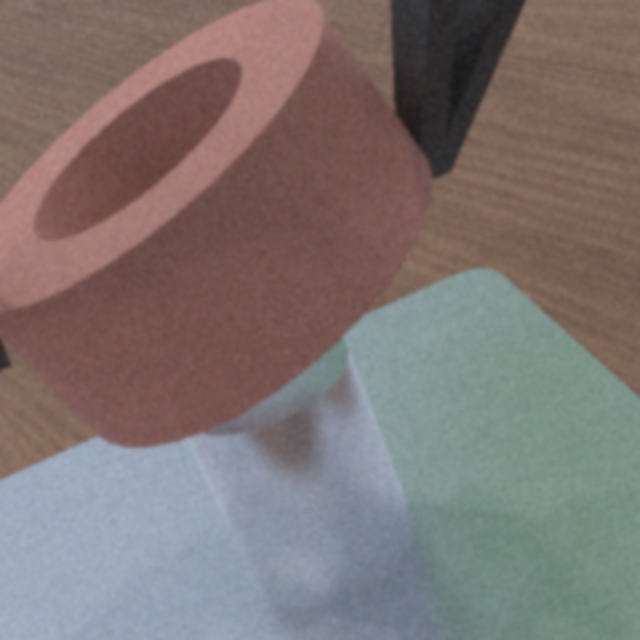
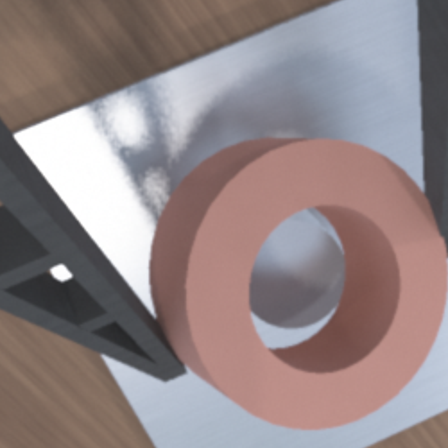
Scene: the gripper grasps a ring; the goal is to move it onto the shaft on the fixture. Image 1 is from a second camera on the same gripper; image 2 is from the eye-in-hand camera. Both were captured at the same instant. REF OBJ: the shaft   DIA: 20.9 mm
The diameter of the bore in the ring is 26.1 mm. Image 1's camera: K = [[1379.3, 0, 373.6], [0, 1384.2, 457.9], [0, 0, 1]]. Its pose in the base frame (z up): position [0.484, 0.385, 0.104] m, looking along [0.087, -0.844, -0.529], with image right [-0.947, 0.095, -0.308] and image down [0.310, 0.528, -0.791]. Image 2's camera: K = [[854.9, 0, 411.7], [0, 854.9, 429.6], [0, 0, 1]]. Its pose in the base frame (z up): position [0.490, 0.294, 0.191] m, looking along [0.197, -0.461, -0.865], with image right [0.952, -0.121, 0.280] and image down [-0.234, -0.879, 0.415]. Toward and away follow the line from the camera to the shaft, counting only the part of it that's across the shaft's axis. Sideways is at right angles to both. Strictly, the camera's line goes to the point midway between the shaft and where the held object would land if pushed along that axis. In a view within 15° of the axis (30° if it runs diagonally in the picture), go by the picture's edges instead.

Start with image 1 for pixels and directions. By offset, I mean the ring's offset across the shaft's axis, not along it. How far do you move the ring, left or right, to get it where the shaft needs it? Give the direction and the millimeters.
3.1 mm left
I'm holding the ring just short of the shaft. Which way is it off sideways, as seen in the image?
Right.
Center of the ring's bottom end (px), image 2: (278, 274)
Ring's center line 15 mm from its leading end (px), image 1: (163, 180)
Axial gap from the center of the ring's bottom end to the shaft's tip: 13.1 mm
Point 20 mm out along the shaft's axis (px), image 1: (195, 224)
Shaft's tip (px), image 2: (293, 276)
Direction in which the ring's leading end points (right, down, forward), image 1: [0.55, 0.64, 0.53]
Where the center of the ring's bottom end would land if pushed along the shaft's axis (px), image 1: (295, 389)
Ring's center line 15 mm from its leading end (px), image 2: (316, 287)
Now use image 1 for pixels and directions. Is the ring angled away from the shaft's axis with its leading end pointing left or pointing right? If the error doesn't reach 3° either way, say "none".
Right
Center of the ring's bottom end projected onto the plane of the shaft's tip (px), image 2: (268, 256)
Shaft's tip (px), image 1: (261, 380)
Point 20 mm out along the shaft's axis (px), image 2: (311, 306)
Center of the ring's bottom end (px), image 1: (253, 287)
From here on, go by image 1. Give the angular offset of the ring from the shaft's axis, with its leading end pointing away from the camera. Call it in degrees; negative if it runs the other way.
1
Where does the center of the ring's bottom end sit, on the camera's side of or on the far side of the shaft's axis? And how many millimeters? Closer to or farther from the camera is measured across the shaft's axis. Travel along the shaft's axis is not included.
Camera's side, 5.2 mm
